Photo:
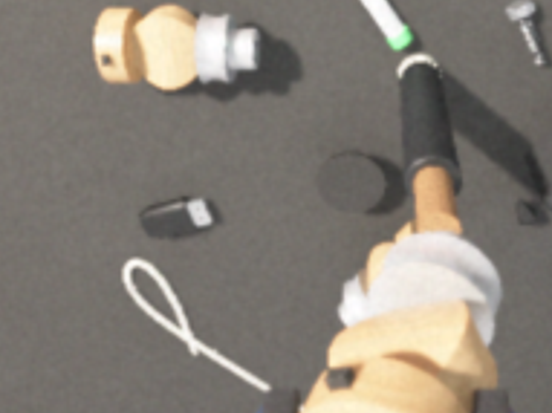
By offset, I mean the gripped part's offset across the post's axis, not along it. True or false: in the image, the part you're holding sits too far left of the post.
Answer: False
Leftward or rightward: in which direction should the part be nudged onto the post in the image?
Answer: Leftward
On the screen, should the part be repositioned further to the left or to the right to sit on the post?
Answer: It should be repositioned further to the left.
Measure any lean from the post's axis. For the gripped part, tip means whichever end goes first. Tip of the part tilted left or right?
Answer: Right
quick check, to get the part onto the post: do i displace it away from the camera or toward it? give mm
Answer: away from the camera, 6.3 mm
